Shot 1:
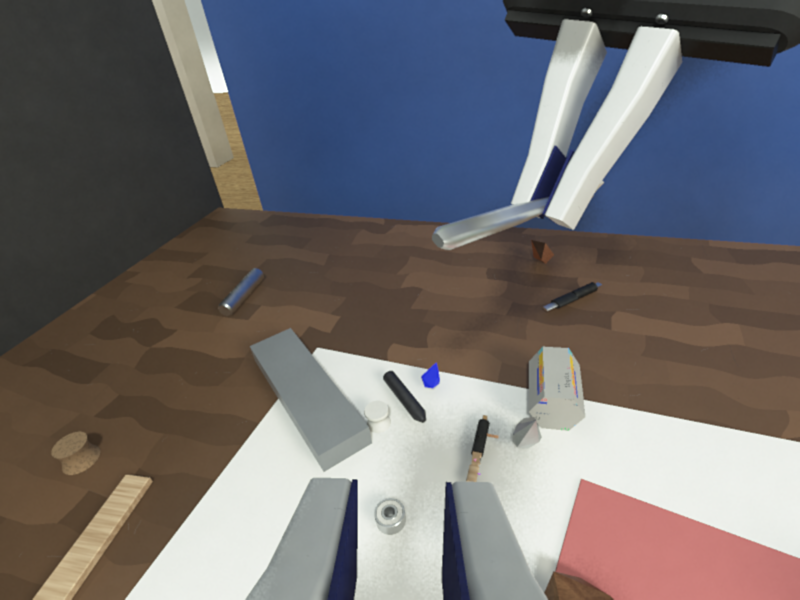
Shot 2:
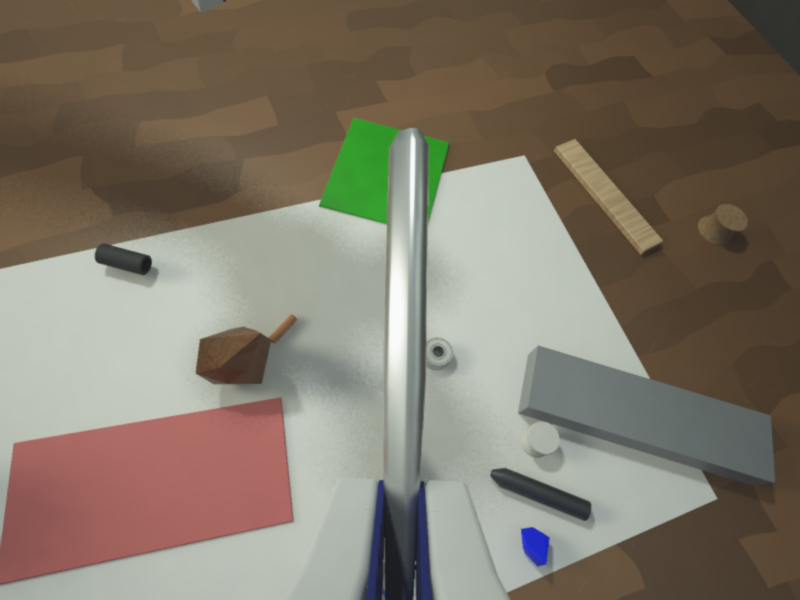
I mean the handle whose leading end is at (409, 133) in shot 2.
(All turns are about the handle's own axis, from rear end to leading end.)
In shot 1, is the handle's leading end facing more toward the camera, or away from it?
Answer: Toward
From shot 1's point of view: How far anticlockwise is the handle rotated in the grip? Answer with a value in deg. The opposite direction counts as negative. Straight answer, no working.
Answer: -27.1
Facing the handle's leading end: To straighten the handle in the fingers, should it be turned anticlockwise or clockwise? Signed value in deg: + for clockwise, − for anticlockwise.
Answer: -27.1
